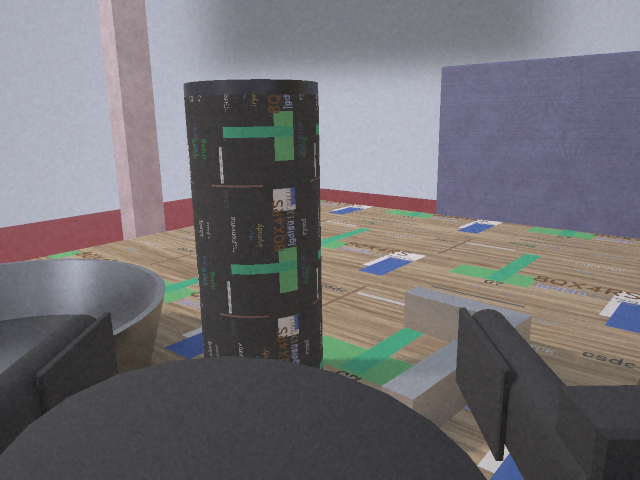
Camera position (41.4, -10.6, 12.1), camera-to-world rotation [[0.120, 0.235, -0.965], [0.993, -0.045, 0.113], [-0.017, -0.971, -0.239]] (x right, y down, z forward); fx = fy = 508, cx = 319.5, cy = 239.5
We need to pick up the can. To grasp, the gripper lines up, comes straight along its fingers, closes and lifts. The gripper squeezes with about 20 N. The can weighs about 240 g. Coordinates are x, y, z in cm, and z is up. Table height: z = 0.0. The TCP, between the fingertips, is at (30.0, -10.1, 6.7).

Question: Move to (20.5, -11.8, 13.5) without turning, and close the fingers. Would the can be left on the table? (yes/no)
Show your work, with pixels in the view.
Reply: Open fingertips: (117, 81) and (330, 77)
Their height above the table: 13.5 cm
Way in: clear.
The fingers overlap it by 2.1 cm from their tips.
Width at the pads: 5.1 cm
Once gripped, the pads press on it about 15° from head-on.
Weight: about 240 g
Center of mass: (259, 246)
The pads can hold that.
Answer: no

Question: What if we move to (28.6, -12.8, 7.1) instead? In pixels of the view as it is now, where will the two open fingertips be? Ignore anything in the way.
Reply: (25, 316) and (341, 311)

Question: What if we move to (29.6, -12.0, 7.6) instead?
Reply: (39, 312) and (379, 308)

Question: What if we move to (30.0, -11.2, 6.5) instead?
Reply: (72, 360) and (415, 356)

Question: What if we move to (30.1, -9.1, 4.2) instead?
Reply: (168, 435) and (493, 432)

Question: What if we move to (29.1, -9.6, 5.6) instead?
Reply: (148, 369) and (460, 365)

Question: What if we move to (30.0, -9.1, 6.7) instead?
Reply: (159, 345) and (498, 341)

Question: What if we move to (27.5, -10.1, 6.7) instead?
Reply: (139, 310) and (423, 306)
